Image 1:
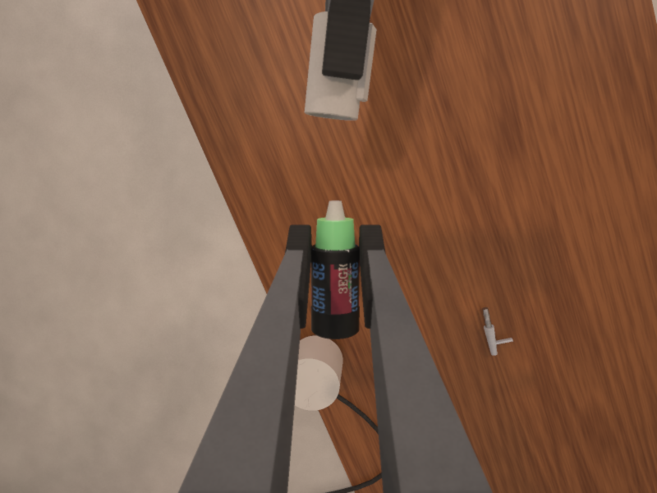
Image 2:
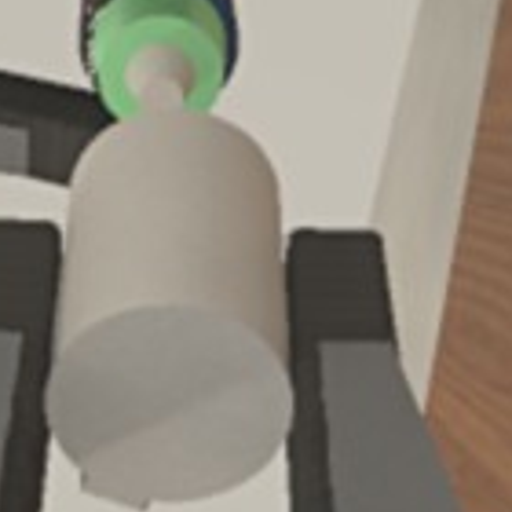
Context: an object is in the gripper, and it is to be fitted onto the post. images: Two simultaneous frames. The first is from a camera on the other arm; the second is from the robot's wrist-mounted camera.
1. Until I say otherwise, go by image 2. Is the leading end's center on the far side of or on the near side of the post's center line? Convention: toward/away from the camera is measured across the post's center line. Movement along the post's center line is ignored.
Near side
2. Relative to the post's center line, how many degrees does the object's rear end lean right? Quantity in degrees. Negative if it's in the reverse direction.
-2.5
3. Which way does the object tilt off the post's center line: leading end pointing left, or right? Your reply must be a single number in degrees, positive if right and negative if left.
2.5
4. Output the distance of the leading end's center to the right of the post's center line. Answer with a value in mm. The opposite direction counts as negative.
1
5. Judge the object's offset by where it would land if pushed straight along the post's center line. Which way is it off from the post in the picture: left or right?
Right
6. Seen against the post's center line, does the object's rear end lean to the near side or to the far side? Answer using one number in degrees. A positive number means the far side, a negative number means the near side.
6.5
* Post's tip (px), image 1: (335, 201)
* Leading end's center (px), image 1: (331, 116)
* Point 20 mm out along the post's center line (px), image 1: (335, 146)
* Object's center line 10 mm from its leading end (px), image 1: (334, 88)
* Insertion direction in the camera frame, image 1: [0.00, 0.98, 0.19]
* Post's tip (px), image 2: (161, 98)
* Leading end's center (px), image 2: (175, 200)
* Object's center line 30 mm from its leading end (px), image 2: (169, 390)
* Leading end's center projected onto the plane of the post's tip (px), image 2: (168, 85)
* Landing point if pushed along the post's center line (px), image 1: (331, 200)
